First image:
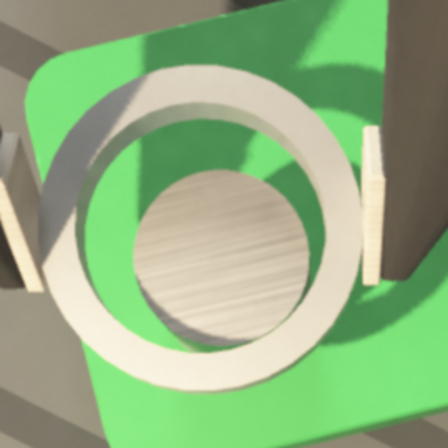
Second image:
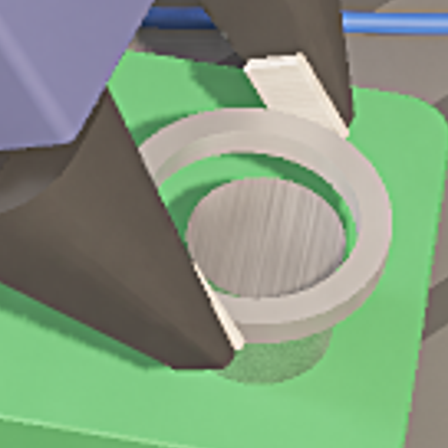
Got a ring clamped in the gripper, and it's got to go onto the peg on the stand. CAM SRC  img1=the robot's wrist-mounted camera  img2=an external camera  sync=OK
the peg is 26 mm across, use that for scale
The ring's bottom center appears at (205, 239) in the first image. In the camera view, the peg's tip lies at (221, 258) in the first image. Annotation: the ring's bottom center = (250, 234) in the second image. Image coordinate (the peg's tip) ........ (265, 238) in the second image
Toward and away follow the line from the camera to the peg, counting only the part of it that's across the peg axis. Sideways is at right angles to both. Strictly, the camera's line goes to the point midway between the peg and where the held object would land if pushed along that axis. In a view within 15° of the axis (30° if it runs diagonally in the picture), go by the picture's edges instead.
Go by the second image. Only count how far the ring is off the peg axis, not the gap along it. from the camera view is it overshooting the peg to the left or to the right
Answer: to the left

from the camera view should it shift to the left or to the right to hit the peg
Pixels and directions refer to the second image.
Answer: to the right

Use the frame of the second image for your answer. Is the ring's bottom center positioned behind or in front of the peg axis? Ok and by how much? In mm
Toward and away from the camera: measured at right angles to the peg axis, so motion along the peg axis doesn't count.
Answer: In front, 1.3 mm

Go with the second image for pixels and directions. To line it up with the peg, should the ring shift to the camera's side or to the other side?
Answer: the other side

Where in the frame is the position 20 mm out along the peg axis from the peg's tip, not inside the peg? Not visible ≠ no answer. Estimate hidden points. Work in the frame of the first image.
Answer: (203, 215)

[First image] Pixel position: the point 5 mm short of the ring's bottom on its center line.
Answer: (201, 228)

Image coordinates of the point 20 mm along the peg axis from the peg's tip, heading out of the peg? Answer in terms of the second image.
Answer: (275, 160)

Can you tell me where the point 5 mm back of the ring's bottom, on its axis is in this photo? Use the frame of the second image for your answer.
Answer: (252, 214)

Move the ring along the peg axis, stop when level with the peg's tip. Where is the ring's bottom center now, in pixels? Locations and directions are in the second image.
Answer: (249, 242)

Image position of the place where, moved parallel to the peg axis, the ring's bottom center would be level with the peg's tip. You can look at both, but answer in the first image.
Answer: (207, 243)
